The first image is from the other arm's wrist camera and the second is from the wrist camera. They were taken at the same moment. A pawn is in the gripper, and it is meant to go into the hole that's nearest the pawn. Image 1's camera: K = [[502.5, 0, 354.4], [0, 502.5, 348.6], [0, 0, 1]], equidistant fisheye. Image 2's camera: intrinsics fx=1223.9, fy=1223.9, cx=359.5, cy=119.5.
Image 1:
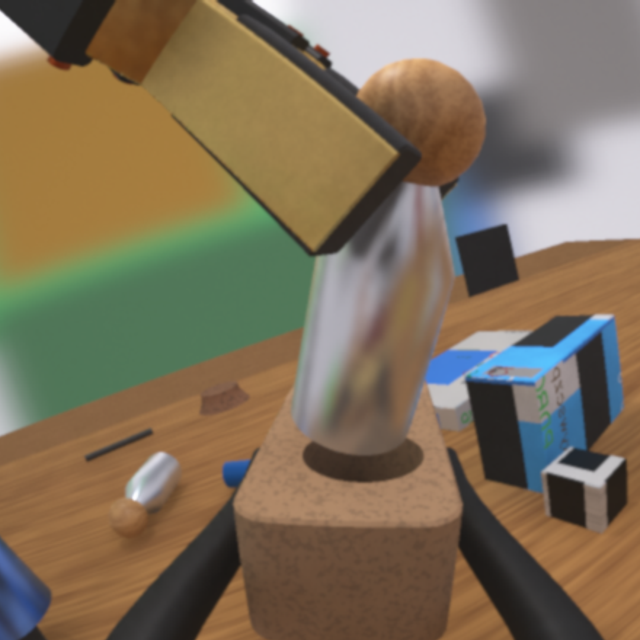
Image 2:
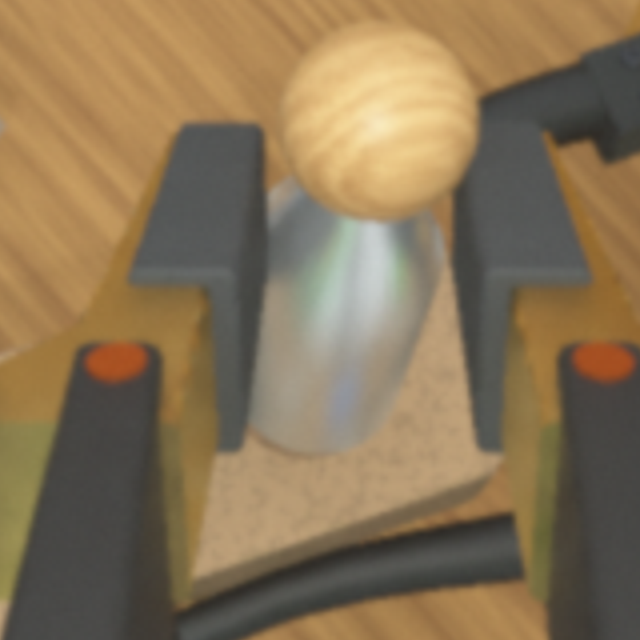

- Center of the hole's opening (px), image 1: (363,453)
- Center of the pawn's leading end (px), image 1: (350,417)
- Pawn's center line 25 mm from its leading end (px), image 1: (376,306)
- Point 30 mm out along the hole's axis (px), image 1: (364,312)
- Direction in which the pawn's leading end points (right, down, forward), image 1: [-0.19, 0.87, 0.45]
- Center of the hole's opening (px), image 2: (308,372)
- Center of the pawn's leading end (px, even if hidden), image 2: (315,376)
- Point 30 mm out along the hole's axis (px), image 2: (300,320)
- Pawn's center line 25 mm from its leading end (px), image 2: (338,284)
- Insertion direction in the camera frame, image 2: [0.00, 0.42, 0.91]
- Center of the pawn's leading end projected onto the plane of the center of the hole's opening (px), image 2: (317,388)
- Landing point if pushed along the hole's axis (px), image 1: (350,454)

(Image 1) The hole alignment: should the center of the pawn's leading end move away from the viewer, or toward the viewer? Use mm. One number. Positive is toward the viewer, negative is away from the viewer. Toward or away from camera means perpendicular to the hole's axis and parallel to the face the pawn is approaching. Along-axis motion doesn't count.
0

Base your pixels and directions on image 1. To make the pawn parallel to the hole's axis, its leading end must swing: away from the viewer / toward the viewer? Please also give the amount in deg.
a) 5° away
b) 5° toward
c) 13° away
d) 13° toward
d

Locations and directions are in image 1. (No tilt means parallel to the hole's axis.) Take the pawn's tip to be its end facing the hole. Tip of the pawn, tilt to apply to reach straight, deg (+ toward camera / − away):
13°

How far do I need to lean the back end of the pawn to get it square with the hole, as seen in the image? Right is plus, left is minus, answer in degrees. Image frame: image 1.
-11°

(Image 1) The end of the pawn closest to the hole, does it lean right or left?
It leans left.
